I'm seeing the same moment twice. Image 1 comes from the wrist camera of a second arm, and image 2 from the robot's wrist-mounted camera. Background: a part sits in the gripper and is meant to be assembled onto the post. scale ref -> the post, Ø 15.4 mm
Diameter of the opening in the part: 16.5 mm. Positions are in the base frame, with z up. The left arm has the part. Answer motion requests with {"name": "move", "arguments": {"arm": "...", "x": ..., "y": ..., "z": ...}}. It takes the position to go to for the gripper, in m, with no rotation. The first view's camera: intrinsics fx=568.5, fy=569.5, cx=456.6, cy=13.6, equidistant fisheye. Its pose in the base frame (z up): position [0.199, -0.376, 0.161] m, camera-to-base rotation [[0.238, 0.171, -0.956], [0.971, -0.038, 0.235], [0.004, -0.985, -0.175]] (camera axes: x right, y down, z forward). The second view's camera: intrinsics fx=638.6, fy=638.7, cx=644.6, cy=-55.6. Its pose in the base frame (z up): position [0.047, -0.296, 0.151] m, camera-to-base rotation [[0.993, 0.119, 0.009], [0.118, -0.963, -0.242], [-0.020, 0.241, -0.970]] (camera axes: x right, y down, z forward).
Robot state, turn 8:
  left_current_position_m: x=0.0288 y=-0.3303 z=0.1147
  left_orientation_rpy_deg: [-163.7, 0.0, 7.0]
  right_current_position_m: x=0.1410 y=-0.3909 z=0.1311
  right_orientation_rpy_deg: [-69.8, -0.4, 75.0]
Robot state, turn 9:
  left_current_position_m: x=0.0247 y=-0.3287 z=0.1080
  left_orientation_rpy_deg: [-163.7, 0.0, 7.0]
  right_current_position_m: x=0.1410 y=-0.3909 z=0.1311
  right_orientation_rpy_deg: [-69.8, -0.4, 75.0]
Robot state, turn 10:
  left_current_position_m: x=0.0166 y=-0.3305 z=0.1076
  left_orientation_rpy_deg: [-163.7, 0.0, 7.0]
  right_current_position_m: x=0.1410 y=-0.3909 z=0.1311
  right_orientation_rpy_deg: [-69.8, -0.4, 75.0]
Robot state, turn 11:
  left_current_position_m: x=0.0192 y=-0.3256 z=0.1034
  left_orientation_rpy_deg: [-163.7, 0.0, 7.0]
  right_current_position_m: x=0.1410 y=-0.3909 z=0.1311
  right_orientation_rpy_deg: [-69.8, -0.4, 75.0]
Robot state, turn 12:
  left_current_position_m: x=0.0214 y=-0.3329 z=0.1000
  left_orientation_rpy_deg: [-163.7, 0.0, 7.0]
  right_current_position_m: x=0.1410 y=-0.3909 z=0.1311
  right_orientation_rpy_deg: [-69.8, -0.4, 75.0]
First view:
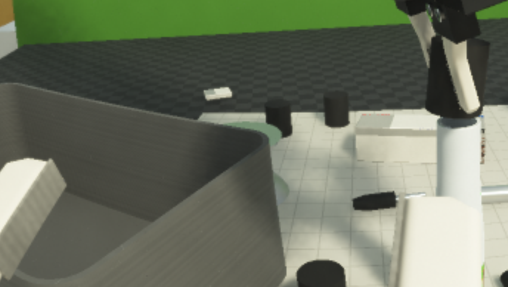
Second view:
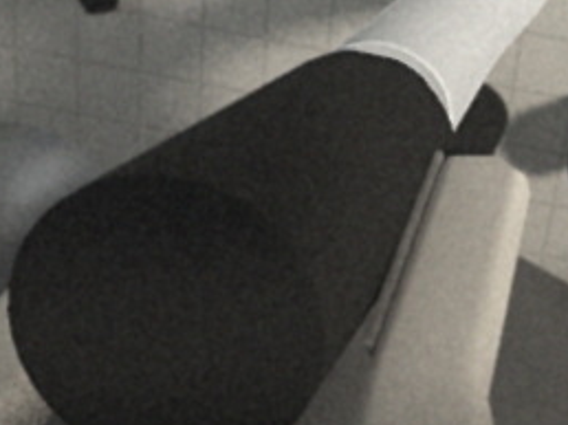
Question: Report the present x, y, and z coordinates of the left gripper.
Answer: x=0.0214 y=-0.3329 z=0.1000

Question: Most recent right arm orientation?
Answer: [-69.8, -0.4, 75.0]

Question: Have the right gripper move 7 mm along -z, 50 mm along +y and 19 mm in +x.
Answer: {"name": "move", "arguments": {"arm": "right", "x": 0.1600, "y": -0.3409, "z": 0.1241}}

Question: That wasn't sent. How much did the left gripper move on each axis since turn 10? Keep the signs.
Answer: x=0.0048 y=-0.0024 z=-0.0076
